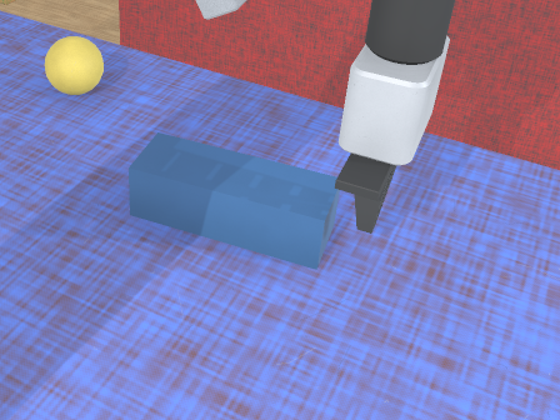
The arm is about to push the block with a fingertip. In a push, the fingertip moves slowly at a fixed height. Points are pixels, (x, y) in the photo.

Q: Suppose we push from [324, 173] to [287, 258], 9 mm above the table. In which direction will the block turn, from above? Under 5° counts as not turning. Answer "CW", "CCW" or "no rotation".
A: CW
